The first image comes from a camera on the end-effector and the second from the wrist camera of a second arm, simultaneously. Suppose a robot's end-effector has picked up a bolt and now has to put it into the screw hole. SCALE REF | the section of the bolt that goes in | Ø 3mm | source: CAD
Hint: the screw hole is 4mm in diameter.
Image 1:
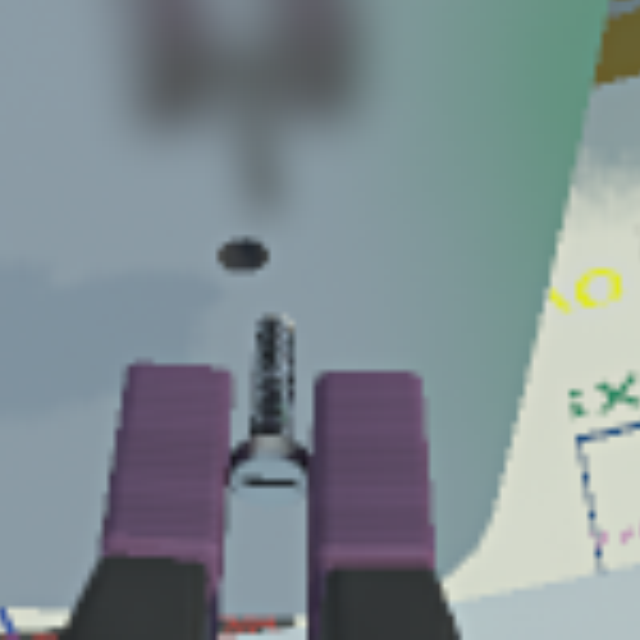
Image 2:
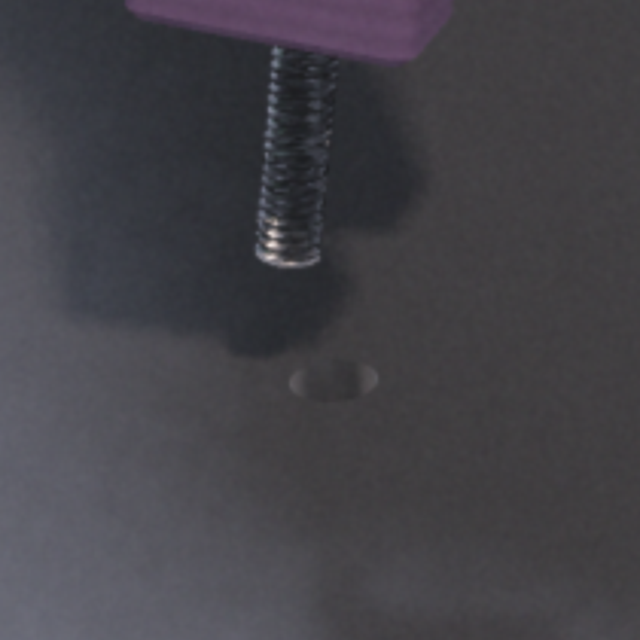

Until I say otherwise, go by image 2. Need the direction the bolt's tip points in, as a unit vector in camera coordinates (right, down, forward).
[-0.09, 0.91, 0.40]

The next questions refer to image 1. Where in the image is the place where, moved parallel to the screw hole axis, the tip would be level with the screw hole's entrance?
(270, 265)

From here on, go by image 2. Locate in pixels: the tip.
(287, 254)

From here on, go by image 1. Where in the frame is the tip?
(275, 328)

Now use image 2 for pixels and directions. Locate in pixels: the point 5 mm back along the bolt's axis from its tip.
(296, 149)

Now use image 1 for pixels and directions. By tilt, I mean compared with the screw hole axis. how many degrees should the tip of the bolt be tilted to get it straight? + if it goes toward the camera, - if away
+8°

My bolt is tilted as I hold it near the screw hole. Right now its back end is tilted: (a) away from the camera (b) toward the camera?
b

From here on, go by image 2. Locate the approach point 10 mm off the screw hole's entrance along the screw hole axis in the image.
(320, 180)

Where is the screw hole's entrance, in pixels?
(333, 380)

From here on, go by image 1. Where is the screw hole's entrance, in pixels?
(243, 256)

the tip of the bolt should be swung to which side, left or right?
left

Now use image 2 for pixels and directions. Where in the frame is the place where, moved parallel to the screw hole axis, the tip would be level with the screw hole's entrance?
(297, 401)

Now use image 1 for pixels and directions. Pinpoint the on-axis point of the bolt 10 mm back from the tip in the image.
(272, 408)

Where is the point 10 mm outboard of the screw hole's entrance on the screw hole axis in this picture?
(247, 343)

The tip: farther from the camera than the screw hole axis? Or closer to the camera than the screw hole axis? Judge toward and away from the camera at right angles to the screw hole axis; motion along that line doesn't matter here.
Farther

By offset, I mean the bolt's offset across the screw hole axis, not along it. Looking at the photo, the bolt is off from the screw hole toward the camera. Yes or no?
No

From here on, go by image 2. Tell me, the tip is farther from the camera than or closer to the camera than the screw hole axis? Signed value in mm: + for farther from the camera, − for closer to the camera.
-1.7

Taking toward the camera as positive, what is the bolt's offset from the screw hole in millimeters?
1.7 mm
